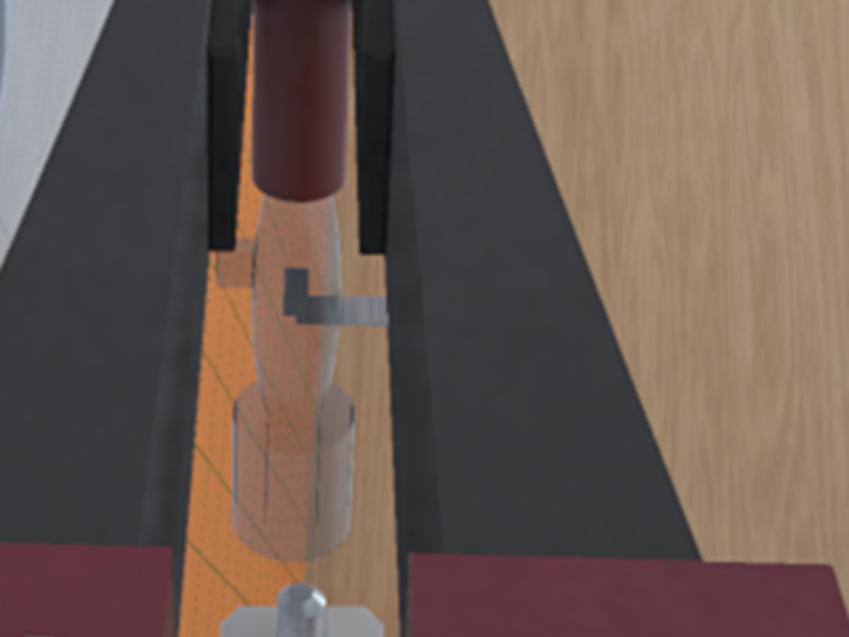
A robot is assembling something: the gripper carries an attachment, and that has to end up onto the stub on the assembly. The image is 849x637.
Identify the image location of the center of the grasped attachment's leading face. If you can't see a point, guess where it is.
(291, 520)
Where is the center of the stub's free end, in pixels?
(300, 592)
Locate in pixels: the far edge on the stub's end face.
(300, 582)
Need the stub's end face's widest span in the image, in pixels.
26 px
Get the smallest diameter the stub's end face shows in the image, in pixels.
19 px
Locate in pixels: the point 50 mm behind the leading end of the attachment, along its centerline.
(299, 106)
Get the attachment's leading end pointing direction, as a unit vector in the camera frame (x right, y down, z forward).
[-0.01, 0.89, 0.45]
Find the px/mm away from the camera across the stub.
7.1
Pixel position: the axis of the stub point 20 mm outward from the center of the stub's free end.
(299, 437)
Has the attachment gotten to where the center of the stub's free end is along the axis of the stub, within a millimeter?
No
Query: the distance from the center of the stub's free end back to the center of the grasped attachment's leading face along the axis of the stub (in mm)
7.2 mm
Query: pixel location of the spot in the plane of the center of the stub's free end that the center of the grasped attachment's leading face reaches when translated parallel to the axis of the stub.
(292, 574)
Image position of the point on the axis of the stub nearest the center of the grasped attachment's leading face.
(300, 538)
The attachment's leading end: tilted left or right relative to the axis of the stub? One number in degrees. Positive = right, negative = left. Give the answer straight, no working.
-1
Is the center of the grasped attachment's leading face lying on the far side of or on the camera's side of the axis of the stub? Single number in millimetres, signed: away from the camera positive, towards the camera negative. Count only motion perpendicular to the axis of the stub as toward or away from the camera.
2.5
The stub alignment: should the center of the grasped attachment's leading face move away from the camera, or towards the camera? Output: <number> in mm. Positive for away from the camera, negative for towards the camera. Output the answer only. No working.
-2.5
